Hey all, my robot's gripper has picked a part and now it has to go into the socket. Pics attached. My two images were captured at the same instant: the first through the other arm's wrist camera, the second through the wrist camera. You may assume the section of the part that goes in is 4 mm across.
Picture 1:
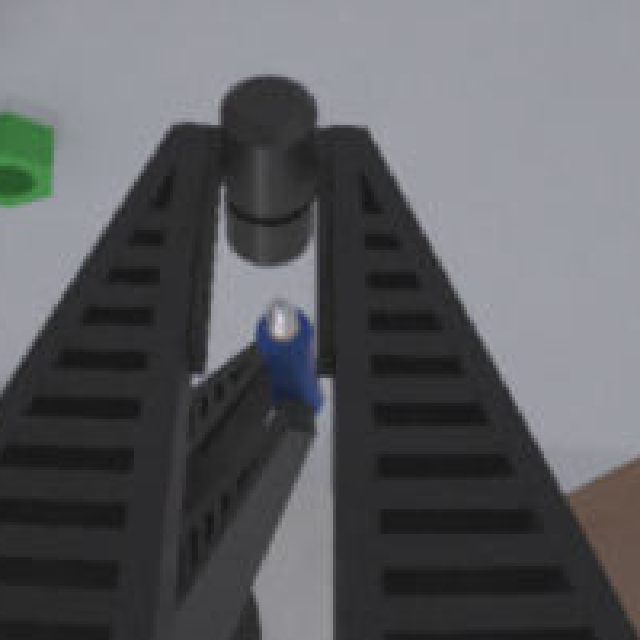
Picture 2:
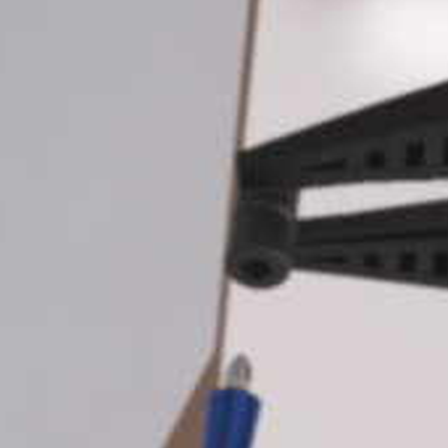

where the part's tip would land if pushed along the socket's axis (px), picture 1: (278, 230)
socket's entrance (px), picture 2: (256, 269)
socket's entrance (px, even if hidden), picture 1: (269, 232)
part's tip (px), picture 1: (278, 303)
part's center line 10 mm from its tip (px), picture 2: (232, 416)
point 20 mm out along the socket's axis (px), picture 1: (270, 319)
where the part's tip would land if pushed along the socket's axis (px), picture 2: (254, 273)

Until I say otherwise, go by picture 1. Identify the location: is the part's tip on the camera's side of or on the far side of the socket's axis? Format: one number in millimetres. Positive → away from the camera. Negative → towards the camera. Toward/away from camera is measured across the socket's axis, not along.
0.3
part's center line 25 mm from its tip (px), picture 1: (296, 390)

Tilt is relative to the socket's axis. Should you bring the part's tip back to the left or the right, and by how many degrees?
The right, 6°

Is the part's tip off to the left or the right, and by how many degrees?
The left, 6°
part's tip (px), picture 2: (241, 356)
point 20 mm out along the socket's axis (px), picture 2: (240, 372)
